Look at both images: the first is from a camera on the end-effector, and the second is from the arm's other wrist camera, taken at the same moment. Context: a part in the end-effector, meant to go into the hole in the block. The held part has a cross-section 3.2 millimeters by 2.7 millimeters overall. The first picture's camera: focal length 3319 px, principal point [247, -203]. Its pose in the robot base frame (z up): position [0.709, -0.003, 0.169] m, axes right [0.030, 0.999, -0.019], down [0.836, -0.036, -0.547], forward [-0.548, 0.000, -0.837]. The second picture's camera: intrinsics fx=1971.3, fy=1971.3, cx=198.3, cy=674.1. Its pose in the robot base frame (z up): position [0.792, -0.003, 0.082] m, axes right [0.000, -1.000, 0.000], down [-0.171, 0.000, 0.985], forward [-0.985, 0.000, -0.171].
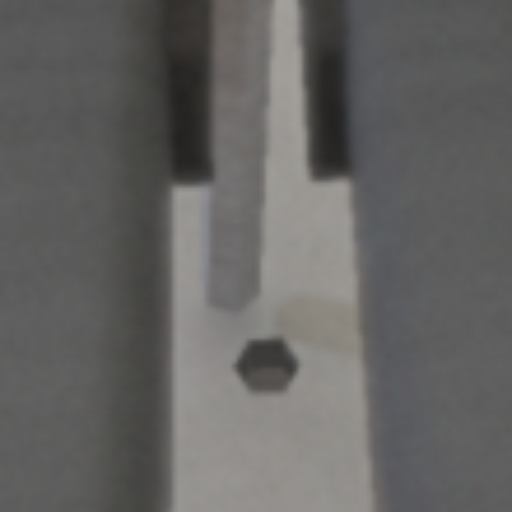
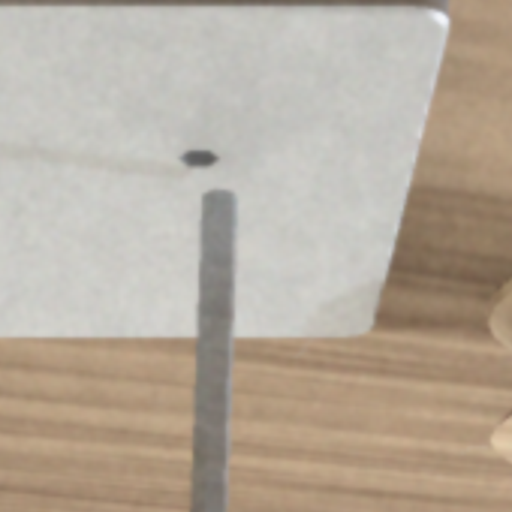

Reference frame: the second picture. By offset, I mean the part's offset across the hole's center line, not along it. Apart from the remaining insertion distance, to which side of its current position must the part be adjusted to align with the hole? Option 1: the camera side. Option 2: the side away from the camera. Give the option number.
1

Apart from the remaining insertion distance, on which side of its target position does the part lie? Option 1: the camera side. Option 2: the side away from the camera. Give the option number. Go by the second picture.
2

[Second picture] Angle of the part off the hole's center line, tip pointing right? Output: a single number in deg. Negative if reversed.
2

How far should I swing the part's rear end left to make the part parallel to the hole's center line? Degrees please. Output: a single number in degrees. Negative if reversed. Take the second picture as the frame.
-2

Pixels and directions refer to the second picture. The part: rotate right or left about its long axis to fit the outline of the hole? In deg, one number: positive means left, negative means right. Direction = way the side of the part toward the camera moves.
17

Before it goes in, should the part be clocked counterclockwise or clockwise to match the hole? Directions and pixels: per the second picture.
counterclockwise

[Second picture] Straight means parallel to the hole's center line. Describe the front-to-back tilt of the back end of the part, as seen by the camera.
Leaning toward the camera

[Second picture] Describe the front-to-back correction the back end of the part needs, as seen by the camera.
Leaning away from the camera

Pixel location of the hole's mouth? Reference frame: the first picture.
[267, 365]

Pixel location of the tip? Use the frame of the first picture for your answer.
[230, 288]

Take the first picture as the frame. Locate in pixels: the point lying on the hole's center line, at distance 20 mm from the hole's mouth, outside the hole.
[260, 189]

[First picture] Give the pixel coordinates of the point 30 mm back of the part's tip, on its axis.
[237, 10]

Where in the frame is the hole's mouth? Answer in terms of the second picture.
[199, 158]

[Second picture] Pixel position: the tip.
[220, 195]

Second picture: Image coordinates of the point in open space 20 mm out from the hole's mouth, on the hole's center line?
[199, 394]

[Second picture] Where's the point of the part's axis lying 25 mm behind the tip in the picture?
[210, 483]

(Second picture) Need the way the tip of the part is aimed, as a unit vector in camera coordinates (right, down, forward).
[0.03, -0.98, 0.20]

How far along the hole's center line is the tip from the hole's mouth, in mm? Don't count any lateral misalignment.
2 mm

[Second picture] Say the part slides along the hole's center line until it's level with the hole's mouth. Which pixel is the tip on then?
[220, 177]

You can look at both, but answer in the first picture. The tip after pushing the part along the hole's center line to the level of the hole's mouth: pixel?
[230, 301]
